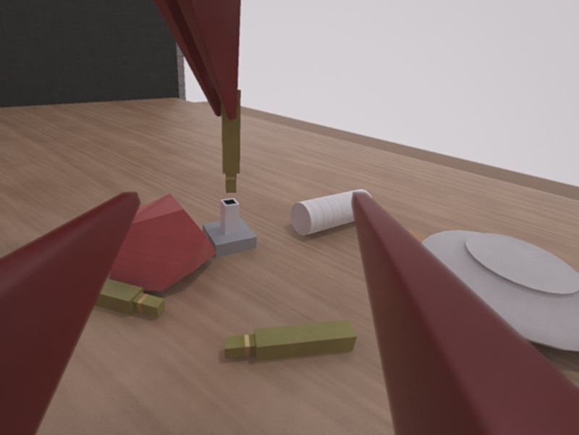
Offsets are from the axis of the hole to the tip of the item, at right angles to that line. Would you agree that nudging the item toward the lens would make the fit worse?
Yes
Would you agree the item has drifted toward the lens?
Yes
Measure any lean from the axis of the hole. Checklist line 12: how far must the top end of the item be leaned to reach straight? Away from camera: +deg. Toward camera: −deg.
-3°
